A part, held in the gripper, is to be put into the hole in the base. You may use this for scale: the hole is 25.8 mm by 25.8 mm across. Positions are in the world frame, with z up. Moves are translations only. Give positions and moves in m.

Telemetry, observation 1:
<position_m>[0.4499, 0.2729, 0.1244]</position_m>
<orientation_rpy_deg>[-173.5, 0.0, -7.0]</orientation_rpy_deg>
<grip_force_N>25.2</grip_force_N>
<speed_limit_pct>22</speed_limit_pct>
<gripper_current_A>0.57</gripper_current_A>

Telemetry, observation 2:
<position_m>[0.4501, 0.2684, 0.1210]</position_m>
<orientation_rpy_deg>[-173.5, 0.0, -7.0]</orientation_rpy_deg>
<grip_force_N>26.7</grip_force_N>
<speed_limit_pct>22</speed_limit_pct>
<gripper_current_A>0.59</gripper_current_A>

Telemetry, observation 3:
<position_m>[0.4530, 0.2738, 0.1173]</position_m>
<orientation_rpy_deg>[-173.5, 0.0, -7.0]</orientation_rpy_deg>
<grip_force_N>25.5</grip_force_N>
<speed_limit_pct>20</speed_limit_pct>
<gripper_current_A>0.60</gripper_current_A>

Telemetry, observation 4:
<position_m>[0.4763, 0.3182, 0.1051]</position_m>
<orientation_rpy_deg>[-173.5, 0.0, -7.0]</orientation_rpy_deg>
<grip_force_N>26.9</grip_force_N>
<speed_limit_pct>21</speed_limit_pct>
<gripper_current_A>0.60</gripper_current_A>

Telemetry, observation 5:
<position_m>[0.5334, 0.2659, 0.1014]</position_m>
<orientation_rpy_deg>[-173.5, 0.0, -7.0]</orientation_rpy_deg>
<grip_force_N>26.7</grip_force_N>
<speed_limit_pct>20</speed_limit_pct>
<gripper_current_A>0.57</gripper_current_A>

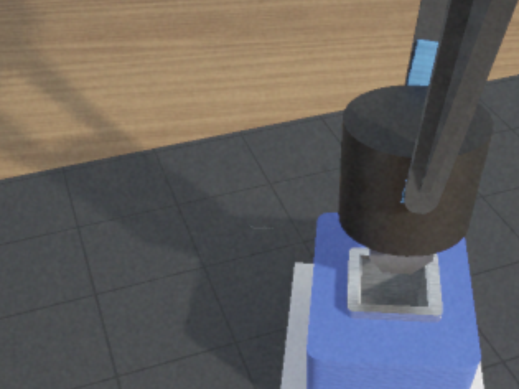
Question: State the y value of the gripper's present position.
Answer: 0.2659 m
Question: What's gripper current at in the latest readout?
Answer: 0.57 A
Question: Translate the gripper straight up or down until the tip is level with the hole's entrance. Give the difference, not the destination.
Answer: [0.0000, 0.0000, -0.0084]
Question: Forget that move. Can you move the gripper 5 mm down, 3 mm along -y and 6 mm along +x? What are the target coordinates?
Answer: [0.5394, 0.2629, 0.0964]
